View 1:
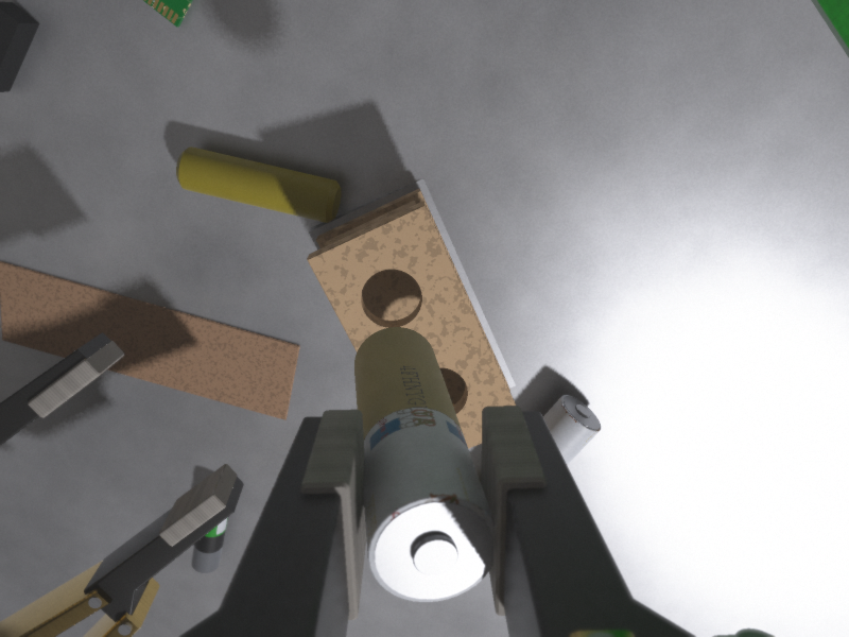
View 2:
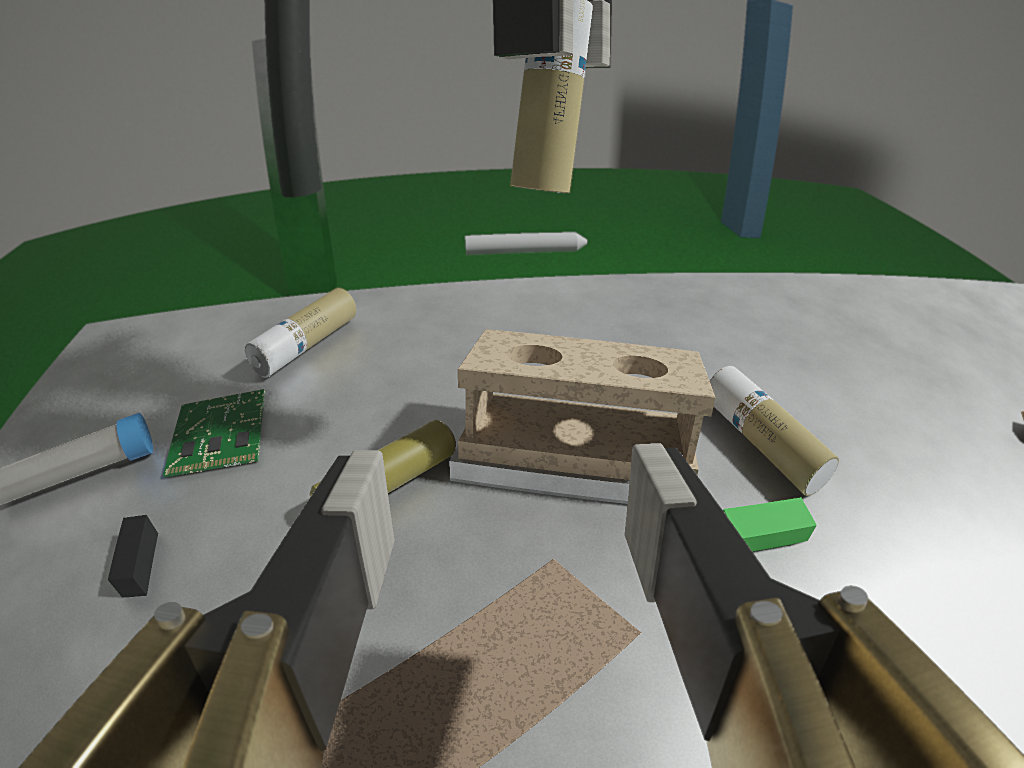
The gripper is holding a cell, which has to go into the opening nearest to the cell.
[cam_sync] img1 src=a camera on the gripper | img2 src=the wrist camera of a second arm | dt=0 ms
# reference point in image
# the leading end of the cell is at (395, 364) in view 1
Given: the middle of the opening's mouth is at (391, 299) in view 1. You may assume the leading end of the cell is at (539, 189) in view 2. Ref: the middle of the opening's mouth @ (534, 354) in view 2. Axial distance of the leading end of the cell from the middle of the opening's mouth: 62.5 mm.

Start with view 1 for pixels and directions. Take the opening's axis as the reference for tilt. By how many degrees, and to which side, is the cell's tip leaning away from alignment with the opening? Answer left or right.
5 degrees, left
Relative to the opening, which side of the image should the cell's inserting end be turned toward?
Right
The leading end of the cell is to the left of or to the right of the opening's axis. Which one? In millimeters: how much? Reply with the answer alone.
right, 0.6 mm
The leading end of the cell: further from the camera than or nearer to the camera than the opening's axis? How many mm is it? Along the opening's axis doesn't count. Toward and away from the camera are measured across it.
nearer, 2.0 mm
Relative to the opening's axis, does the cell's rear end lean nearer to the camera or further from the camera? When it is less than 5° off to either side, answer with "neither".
neither
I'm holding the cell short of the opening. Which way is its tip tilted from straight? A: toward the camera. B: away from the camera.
A
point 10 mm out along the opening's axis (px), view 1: (391, 308)
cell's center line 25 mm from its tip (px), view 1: (405, 412)
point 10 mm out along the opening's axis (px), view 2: (536, 330)
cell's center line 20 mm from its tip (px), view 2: (546, 134)
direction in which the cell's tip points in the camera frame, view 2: [-0.11, 0.92, 0.38]
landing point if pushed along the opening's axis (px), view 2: (531, 353)
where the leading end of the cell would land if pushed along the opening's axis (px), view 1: (393, 293)
